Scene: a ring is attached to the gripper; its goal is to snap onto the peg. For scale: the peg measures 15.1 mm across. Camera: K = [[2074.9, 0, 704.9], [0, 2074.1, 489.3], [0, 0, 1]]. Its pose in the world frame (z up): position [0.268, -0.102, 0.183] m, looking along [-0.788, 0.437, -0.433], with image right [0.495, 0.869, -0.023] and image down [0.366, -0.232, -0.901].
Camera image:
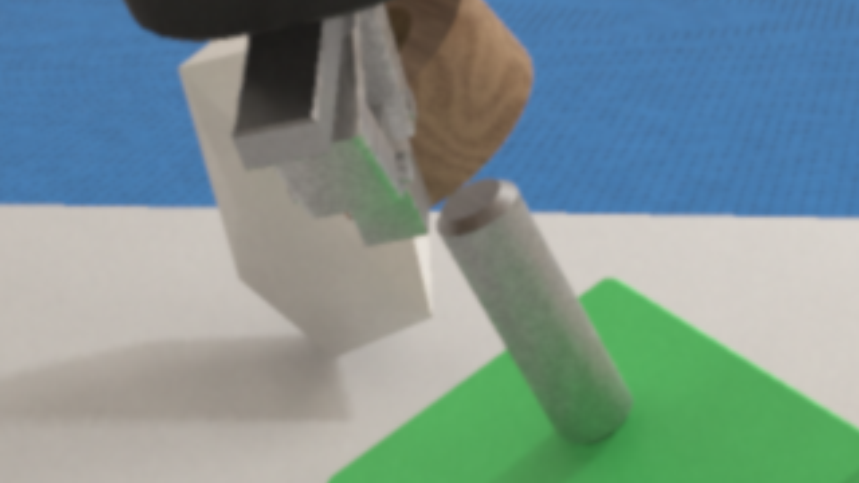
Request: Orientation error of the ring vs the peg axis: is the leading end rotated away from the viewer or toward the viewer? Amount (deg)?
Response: 4° away

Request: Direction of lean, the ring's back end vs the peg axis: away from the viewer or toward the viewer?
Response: Toward

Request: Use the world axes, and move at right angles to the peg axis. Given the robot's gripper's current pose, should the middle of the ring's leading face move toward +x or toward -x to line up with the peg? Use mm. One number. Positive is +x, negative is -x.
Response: +3.3

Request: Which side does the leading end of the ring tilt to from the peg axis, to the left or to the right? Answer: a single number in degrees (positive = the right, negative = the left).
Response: +12

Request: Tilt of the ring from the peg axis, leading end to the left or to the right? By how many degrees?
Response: 12° right

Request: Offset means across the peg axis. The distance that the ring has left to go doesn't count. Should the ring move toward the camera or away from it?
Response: toward

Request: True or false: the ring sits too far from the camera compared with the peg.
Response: True

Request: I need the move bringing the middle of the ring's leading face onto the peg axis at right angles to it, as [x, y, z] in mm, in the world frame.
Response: [3.3, -1.0, -0.5]

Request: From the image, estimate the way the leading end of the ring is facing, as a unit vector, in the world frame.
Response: [-0.02, 0.61, -0.79]

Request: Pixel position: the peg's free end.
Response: (470, 198)

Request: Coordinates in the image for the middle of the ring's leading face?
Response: (435, 133)

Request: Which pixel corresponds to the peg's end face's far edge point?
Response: (463, 186)

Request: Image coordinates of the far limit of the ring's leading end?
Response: (406, 86)

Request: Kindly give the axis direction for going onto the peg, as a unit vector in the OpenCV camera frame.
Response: [0.39, 0.72, 0.58]

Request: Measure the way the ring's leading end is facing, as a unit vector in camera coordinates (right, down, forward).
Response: [0.54, 0.56, 0.63]

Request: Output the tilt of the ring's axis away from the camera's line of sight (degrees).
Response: 63

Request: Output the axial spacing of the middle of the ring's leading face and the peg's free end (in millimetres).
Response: 11.7

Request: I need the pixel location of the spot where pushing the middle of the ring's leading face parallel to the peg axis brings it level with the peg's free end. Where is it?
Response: (468, 190)

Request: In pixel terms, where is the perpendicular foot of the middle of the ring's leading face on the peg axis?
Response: (437, 141)
